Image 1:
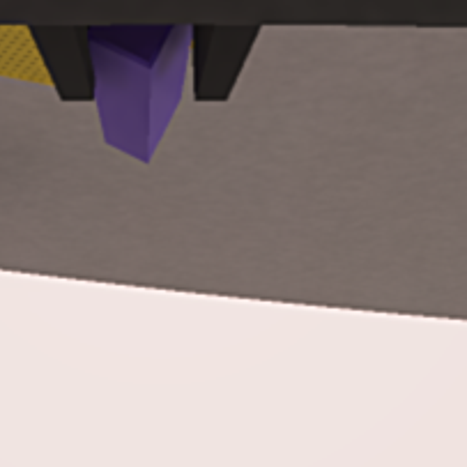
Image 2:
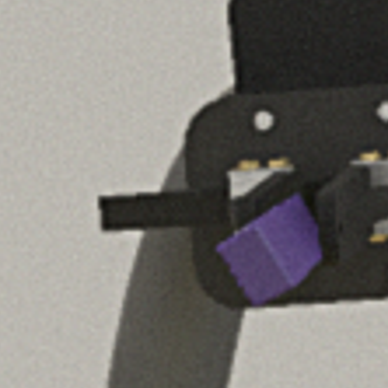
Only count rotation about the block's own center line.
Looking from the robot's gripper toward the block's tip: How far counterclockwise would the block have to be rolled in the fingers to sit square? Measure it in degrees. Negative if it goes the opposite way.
27
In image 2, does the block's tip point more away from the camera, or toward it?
toward
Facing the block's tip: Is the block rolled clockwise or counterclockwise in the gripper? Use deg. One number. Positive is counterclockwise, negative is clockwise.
27
